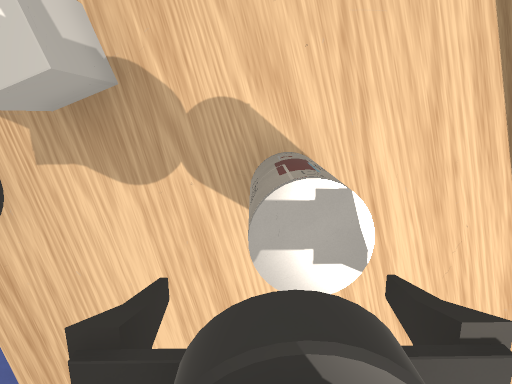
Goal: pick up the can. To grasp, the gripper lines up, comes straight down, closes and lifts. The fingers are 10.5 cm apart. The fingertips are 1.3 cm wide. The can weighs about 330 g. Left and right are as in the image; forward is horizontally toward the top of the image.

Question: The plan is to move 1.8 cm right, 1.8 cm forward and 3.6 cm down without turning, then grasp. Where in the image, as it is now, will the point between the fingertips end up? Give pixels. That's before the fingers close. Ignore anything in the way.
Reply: [304, 226]

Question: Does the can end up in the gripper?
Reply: Yes

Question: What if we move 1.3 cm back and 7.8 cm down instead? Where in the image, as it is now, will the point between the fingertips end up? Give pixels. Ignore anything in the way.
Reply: [269, 249]

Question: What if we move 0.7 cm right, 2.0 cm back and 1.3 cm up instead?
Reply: [294, 340]

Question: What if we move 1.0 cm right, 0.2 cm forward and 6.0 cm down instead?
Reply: [285, 237]

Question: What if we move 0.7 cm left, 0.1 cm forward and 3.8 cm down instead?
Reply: [260, 253]

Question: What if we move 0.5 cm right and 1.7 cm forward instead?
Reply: [288, 254]

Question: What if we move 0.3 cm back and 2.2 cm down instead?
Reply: [274, 272]

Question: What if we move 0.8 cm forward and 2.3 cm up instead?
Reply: [281, 298]
